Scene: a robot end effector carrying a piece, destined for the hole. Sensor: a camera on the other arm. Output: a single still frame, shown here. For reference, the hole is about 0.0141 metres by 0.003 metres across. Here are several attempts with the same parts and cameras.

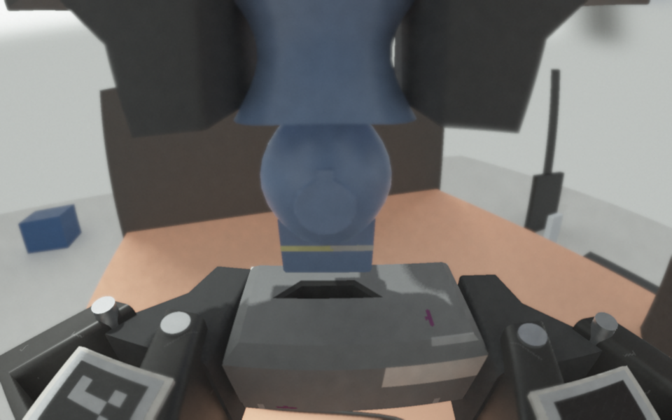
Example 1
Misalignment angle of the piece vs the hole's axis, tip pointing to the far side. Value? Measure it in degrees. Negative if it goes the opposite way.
0

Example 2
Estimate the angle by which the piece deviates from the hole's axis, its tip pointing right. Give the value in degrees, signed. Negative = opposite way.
0

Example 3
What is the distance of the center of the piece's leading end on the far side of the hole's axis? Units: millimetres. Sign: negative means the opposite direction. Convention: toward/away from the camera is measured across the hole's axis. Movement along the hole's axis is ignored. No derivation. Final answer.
0.0

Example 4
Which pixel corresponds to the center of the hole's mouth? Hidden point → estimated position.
(327, 289)

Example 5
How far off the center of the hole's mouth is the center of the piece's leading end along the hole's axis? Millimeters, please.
4.4 mm

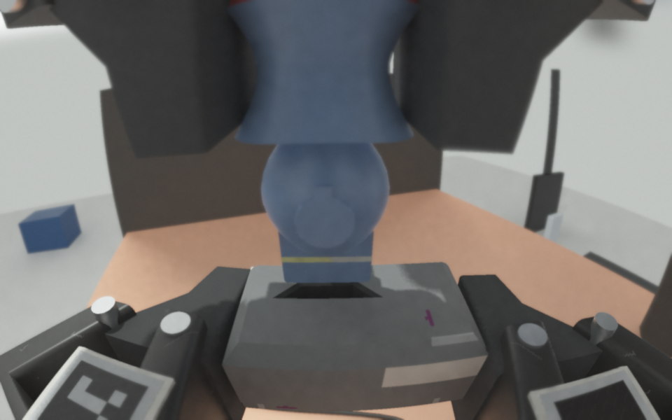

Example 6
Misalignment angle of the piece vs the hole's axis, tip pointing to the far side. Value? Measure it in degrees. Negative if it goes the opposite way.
0

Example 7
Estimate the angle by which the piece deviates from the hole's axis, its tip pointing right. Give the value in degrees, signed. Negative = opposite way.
0

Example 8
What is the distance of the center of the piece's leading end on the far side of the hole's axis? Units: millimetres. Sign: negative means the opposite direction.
0.0

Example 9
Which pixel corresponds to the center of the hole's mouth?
(327, 289)

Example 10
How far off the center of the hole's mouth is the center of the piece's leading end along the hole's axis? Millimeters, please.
2.5 mm

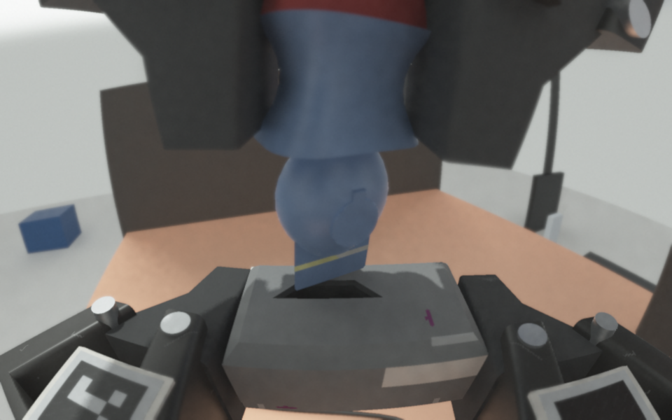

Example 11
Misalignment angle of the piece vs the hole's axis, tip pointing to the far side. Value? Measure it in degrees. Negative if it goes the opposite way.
2

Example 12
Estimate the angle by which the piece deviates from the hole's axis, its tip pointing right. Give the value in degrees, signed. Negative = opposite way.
-4

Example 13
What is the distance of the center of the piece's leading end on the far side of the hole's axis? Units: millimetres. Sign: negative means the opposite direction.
2.4

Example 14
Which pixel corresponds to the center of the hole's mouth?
(327, 289)

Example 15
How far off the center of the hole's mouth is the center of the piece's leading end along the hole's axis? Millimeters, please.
1.1 mm

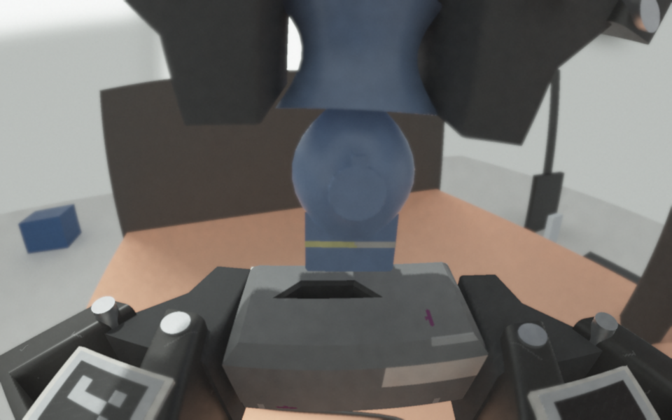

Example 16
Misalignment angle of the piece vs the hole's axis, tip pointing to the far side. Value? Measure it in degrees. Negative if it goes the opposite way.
-10

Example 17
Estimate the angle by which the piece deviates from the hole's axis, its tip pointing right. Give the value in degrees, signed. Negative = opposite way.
-2

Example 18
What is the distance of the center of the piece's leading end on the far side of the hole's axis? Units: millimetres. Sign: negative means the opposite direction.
0.2

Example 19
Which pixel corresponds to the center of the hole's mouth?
(327, 289)

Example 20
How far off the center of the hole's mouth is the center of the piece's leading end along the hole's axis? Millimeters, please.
4.3 mm

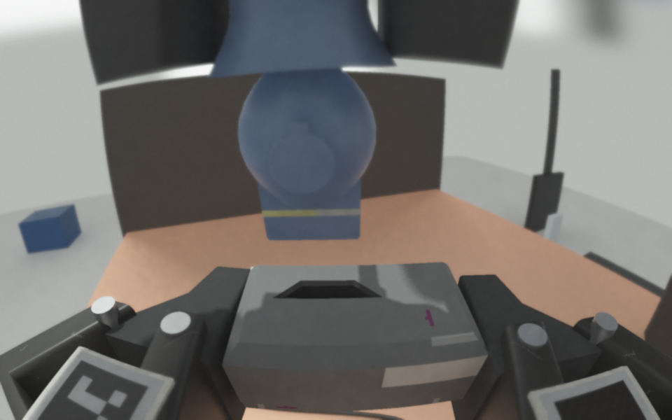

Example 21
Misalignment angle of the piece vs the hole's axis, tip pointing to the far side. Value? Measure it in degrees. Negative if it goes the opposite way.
2

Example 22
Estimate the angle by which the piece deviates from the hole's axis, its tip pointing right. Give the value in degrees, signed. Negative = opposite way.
2

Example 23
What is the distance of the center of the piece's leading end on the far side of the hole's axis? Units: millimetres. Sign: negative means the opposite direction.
0.5

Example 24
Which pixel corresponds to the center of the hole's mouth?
(327, 289)

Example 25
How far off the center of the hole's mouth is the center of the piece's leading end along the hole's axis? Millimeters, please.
9.9 mm

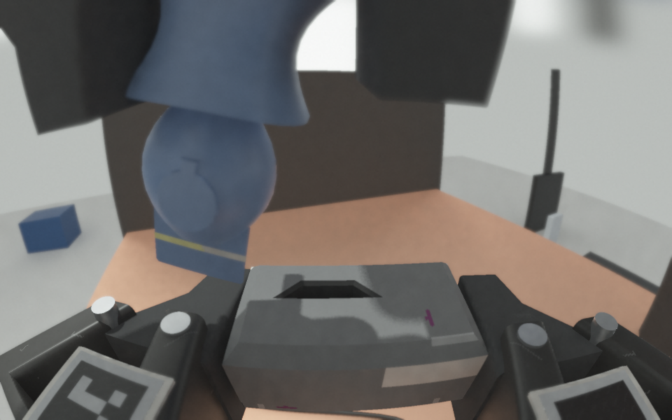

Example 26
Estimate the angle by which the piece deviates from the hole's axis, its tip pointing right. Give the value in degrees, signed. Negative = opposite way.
-15

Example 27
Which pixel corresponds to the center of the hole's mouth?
(327, 289)

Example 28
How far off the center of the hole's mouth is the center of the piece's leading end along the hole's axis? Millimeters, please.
7.8 mm

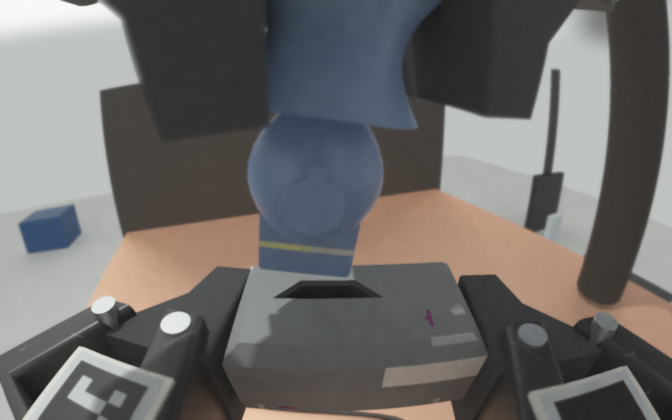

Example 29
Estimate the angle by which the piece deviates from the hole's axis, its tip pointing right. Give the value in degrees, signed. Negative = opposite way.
-9

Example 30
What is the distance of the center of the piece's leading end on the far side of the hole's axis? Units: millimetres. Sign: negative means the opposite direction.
-1.1

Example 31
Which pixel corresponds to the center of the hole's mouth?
(327, 289)

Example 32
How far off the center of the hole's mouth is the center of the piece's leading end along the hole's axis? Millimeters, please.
5.3 mm

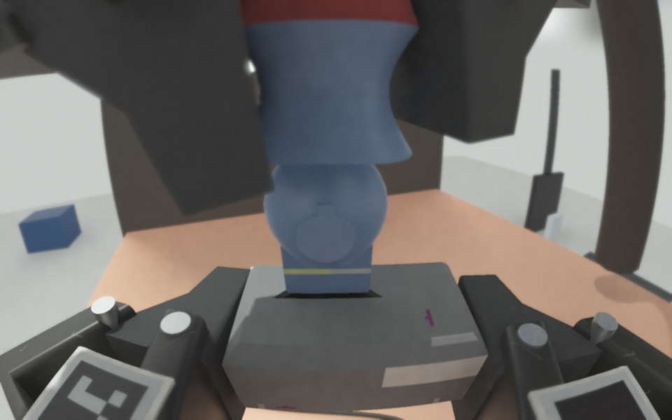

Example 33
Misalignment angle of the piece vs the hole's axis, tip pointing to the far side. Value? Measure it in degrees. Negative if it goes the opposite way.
0

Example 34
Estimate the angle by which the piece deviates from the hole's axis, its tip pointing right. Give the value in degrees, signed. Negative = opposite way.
0

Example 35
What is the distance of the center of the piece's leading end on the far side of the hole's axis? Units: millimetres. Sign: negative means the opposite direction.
0.1

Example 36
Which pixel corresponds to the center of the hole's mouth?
(327, 289)

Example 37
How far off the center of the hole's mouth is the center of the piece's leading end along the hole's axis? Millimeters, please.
0.2 mm
